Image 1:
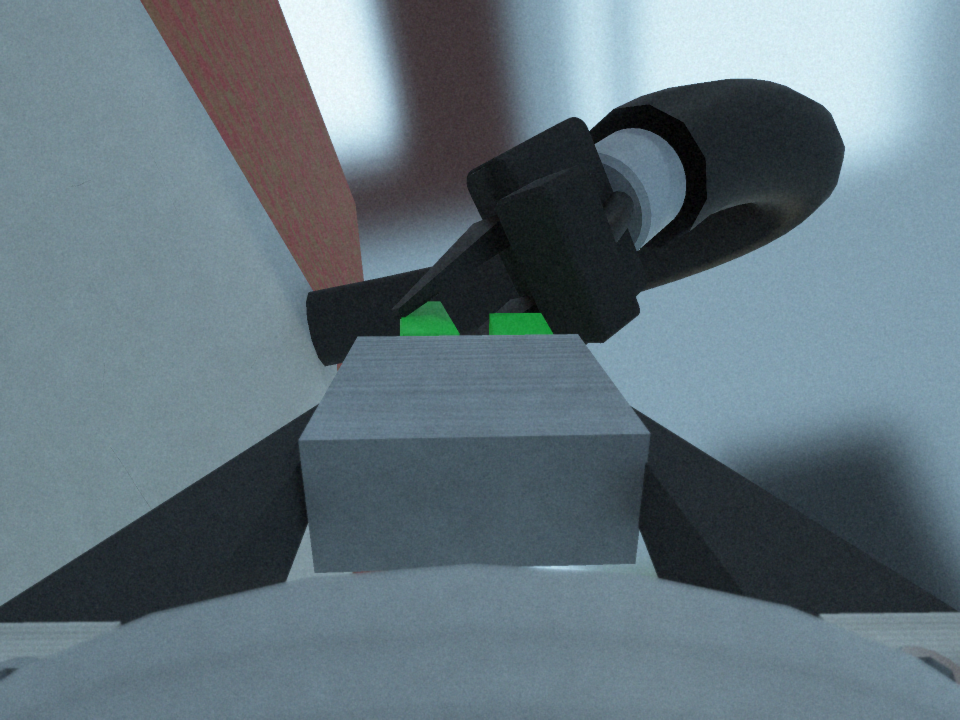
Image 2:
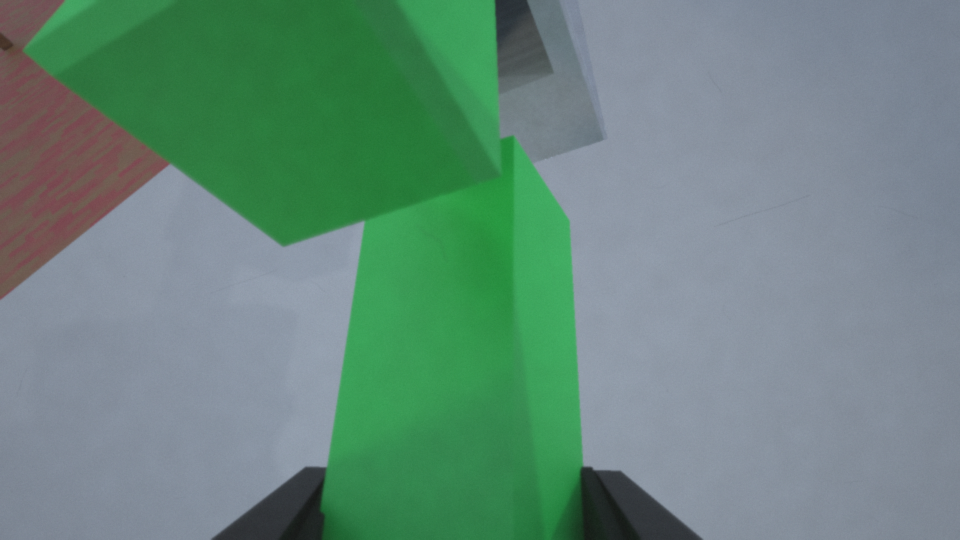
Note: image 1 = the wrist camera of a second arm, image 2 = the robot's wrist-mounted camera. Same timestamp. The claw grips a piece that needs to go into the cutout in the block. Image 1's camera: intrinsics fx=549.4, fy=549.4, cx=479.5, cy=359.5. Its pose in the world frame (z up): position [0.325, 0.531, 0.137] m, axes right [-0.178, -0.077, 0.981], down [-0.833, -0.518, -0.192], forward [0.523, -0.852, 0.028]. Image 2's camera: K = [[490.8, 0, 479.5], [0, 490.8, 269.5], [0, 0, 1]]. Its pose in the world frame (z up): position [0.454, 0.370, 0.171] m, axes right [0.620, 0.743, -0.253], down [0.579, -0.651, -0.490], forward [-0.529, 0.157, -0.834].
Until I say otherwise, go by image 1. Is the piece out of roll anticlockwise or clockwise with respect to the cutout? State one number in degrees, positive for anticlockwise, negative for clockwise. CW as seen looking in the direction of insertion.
2
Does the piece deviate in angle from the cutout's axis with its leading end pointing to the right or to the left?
right
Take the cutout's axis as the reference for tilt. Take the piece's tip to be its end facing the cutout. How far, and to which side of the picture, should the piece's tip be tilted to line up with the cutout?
6° to the left
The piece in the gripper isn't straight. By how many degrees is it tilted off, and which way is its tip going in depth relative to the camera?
6°, tip toward the camera
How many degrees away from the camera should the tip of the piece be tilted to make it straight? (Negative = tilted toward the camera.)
6°
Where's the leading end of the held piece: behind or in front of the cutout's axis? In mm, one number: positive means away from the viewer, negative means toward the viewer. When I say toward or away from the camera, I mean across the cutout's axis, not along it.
2.4
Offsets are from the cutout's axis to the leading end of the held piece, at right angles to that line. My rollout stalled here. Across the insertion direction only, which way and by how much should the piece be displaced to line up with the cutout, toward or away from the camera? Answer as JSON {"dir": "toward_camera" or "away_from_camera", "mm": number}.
{"dir": "toward_camera", "mm": 2.4}
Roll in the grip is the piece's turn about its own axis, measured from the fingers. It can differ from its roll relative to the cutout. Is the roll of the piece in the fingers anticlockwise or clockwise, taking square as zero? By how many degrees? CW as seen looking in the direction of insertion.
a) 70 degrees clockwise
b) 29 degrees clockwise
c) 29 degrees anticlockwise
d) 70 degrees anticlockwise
c
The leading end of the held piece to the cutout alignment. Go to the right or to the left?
right
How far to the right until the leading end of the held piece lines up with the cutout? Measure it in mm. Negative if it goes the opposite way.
6.1
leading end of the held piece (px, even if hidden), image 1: (431, 362)
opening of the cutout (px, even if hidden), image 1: (450, 380)
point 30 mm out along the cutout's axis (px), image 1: (451, 346)
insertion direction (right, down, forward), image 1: [0.04, 0.33, -0.94]
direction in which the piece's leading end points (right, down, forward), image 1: [0.15, 0.24, -0.96]
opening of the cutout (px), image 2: (469, 44)
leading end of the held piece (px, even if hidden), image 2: (476, 192)
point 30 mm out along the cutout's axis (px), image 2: (466, 220)
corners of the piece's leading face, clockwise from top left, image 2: (387, 174), (507, 136), (557, 209), (453, 234)
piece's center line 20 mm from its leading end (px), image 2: (469, 354)
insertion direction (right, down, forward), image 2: [0.00, -0.84, 0.55]
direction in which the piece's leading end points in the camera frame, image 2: [0.03, -0.90, 0.43]
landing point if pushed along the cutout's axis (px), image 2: (476, 86)
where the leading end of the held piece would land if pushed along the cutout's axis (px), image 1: (428, 386)
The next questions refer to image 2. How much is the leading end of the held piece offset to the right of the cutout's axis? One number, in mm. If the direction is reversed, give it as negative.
1.0
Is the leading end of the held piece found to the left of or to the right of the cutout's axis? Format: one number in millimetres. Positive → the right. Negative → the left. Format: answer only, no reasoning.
1.0
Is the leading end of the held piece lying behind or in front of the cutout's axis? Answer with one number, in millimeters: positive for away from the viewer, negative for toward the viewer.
6.5
